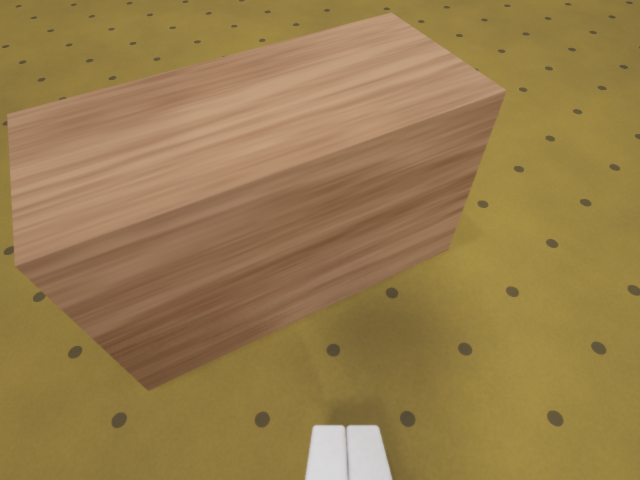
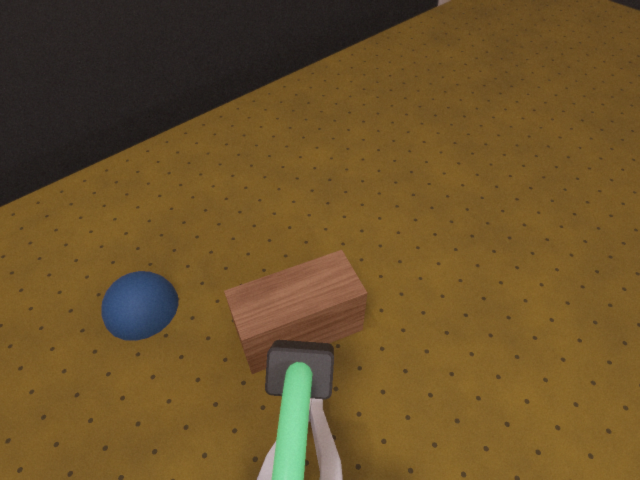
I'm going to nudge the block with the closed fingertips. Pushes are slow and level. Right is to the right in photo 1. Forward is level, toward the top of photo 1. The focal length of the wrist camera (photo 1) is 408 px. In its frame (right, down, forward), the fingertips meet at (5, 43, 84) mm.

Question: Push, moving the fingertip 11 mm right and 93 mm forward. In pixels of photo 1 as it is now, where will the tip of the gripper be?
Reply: (366, 153)

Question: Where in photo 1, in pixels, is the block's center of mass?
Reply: (273, 196)

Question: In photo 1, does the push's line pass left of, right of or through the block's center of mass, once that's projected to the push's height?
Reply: Right of it

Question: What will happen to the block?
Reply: It slides, and turns counterclockwise by about 35° (seen from above).

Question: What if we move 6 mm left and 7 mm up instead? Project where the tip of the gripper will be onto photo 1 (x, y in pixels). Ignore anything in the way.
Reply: (317, 439)
